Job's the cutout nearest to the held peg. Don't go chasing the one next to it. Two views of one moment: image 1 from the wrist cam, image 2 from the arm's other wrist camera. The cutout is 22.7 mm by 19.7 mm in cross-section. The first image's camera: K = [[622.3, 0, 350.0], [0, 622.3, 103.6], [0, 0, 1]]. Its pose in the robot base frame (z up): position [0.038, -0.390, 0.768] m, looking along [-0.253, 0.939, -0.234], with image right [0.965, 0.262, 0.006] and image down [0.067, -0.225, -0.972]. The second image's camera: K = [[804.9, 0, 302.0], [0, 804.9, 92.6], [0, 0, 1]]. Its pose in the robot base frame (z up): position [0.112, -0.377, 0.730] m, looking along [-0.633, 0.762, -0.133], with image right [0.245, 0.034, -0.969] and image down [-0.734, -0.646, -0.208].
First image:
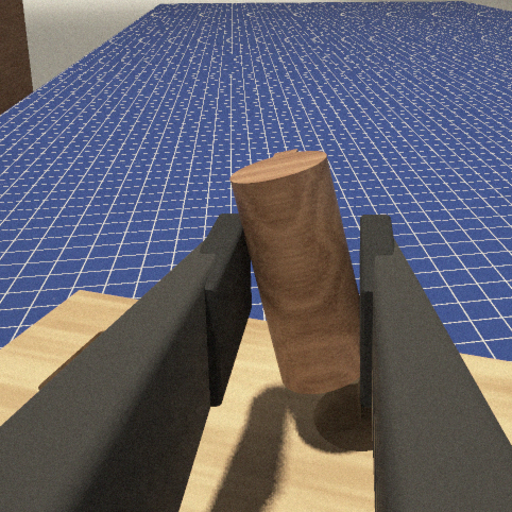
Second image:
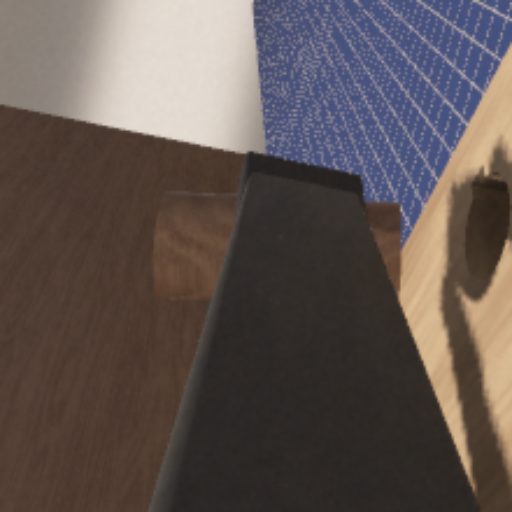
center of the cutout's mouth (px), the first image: x=360, y=415
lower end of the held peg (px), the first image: x=327, y=364
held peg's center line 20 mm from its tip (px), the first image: x=304, y=270
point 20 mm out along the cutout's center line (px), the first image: x=361, y=330
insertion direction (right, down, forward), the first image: [-0.01, 0.97, 0.23]
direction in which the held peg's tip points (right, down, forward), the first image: [0.22, 0.96, 0.15]
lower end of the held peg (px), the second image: x=396, y=255
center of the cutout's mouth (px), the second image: x=486, y=226
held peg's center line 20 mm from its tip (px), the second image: x=282, y=249
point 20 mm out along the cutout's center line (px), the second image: x=379, y=204
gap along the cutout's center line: 15.4 mm
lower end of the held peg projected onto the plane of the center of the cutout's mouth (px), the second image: x=479, y=271
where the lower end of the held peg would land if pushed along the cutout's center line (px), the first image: x=327, y=430
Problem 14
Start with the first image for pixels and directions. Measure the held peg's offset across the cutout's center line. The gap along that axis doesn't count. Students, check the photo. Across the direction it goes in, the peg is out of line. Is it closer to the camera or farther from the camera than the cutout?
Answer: Closer
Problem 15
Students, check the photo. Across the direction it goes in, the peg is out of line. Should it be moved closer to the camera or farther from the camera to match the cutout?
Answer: Farther
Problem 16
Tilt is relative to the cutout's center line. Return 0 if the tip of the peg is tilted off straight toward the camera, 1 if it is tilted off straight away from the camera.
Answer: 0
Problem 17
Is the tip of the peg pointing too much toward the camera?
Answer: Yes
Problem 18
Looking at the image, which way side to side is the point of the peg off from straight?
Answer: Right
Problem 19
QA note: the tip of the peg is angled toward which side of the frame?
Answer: Right
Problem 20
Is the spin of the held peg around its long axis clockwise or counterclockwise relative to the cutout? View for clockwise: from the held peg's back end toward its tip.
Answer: counterclockwise
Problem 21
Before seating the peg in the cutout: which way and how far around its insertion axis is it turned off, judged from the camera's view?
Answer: counterclockwise 15°
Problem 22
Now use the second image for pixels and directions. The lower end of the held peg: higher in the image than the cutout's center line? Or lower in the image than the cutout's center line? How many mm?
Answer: 8.1 mm lower
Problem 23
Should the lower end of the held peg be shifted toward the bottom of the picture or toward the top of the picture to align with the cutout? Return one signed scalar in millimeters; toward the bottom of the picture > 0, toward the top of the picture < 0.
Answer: -8.1
